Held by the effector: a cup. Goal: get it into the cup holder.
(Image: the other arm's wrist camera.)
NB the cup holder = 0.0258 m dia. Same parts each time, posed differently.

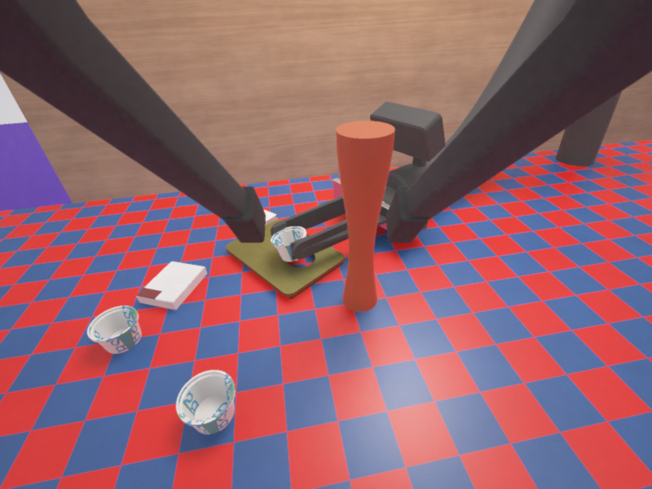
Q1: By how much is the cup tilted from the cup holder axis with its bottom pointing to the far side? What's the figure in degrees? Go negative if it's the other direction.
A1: -3.9
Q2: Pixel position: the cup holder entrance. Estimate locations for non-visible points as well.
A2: (300, 258)

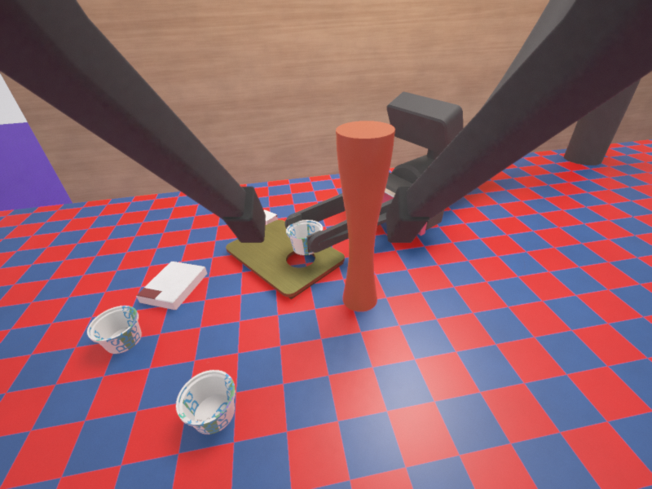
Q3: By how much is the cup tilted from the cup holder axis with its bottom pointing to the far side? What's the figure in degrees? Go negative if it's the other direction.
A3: -2.9
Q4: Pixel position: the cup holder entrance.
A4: (300, 258)

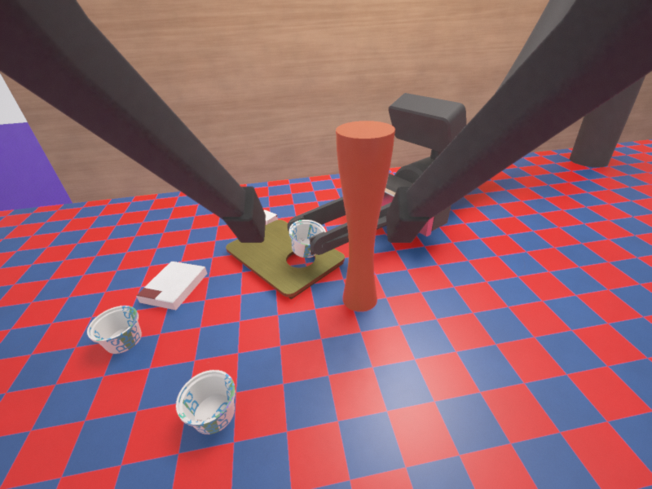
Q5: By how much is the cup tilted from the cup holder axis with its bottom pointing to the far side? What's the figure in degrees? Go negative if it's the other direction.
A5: 10.2
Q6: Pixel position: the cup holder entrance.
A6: (300, 258)

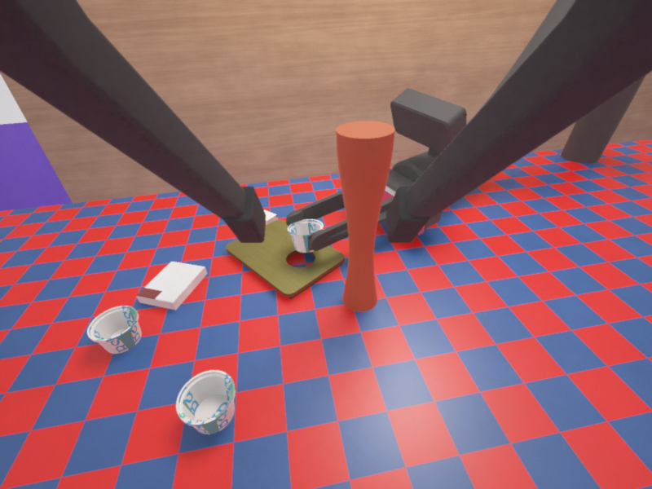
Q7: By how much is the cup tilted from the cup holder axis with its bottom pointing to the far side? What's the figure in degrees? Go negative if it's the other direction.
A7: -6.9
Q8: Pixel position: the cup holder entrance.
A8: (300, 258)
